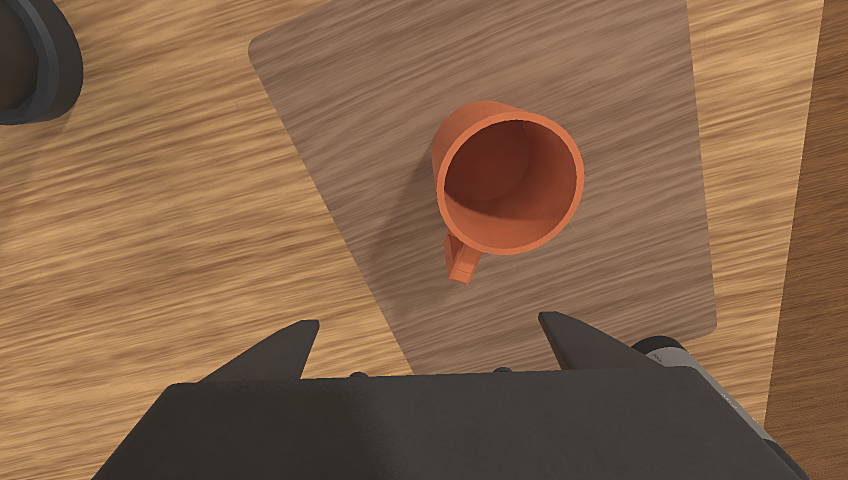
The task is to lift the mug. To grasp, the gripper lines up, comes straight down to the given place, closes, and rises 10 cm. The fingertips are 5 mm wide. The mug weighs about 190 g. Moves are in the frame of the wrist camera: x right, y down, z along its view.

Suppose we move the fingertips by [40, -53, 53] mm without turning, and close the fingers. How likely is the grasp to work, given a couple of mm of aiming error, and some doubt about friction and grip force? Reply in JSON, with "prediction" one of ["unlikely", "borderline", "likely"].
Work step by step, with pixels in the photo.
Open fingertips: [425, 196] and [584, 190]
Their height above the table: 75 mm
Way in: clear.
The fingers overlap it by 11 mm from their tips.
Width at the pads: 68 mm
Once gripped, the pads press on it head-on.
Weight: about 190 g
Center of mass: [487, 176], 4 mm horizontally from the middle of where it's gripped
The pads can hold that.
Answer: {"prediction": "likely"}
